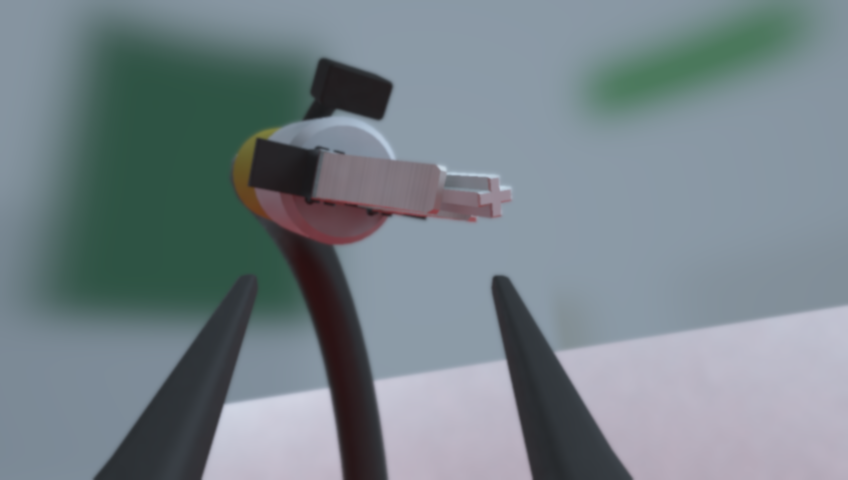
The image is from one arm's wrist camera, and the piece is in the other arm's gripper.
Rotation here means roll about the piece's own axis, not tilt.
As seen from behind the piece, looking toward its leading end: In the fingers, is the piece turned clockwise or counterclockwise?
clockwise
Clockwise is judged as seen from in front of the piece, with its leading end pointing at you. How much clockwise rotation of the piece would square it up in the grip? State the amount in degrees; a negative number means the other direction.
19
